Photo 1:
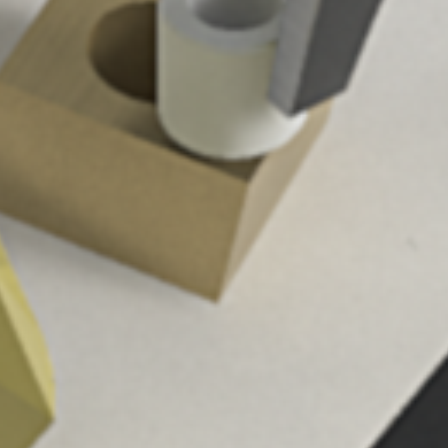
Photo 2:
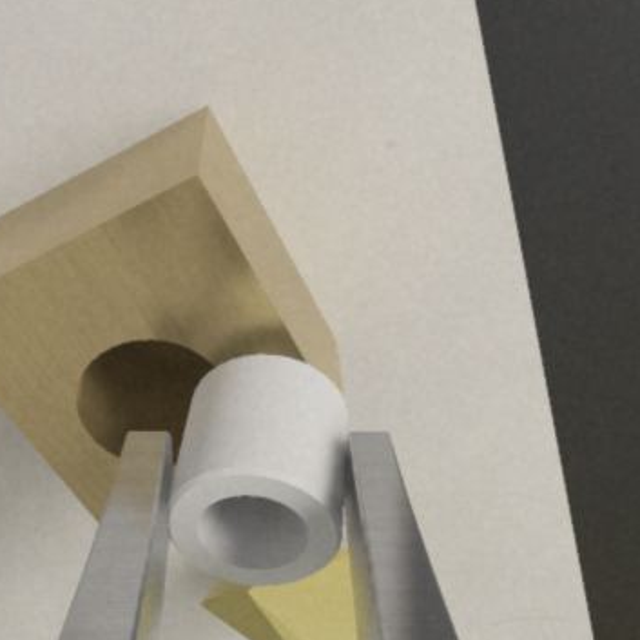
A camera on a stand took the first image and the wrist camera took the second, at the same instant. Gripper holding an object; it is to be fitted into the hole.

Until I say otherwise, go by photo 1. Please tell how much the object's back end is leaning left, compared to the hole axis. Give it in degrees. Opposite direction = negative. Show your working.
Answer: Leading end at (232, 104)
10 mm back along its center line: (234, 51)
If it were straight, that would be at (245, 52)
The difference has a component of 11.3 px left
At about 7.48 px/mm, that's 11.3 / 7.48 = 1.5 mm
Its back end leans asin(1.5 / 10) = 9° that way, so its leading end points right
Final answer: +9
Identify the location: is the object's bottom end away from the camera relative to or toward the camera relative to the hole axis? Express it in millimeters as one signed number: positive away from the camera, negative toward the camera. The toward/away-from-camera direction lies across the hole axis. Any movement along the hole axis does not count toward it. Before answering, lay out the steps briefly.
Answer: Photo 1: leading end at (232, 104), hole at (159, 52)
Photo 2: leading end at (269, 416), hole at (154, 406)
Let g be the gap along the axis, d the offset away from photo 1's camera, and s the offset to the right in photo 1
s ≈ 11.5 mm
In photo 1 it looks -5.0 mm out along the axis: 0.72 g + 0.69 d - 0.01 s = -5.0
In photo 2 it looks -1.1 mm out along the axis: 0.58 g - 0.49 d - 0.65 s = -1.1
Solving: g = 2.7 mm, d = -9.9 mm
Final answer: -9.9
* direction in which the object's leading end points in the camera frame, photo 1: [0.12, 0.58, 0.81]
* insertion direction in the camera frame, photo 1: [-0.03, 0.56, 0.83]
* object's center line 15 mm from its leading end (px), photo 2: (257, 502)
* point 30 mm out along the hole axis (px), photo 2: (127, 571)
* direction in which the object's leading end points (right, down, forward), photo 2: [0.10, -0.67, 0.74]
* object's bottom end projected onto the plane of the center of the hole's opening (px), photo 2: (269, 404)
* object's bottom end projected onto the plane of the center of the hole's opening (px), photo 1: (229, 118)
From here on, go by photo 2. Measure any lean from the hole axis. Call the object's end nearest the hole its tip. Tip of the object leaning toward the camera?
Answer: Yes
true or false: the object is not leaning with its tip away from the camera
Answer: true
